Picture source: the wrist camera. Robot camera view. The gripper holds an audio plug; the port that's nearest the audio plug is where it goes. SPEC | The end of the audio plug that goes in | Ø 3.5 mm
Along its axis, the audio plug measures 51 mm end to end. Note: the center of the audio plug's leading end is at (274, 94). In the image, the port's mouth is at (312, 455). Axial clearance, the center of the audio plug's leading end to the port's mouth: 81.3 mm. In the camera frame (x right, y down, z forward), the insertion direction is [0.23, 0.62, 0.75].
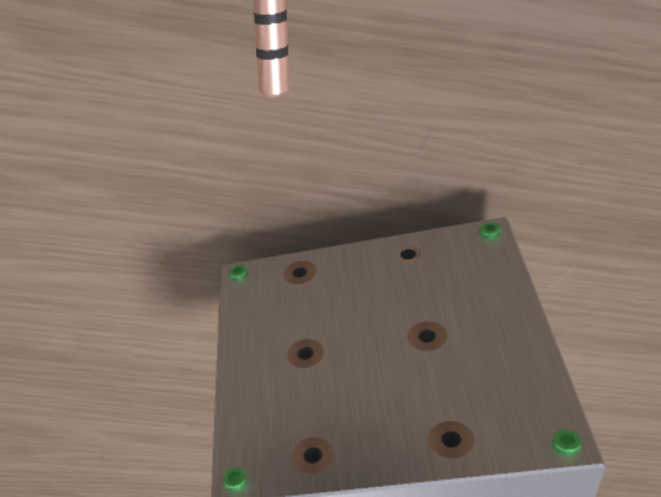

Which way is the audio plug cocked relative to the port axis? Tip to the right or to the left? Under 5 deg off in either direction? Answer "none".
left
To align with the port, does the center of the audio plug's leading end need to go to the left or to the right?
left
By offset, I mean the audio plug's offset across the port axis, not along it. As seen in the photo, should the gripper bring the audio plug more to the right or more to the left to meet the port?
It should bring it more to the left.
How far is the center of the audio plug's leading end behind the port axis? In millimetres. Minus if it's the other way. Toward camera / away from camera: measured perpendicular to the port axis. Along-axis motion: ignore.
-3
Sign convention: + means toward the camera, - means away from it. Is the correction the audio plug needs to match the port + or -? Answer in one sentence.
The correction is -.
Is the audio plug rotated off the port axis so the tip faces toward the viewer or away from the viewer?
toward
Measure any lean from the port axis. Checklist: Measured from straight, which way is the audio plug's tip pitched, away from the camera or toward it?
The tip is pitched 10° toward the camera.
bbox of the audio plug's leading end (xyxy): [263, 90, 285, 97]
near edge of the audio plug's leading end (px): (275, 97)
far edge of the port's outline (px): (311, 447)
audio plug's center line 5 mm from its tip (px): (272, 47)
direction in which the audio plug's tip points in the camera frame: [0.09, 0.77, 0.63]
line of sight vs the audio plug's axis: 73 deg
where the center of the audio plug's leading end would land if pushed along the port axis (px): (348, 459)
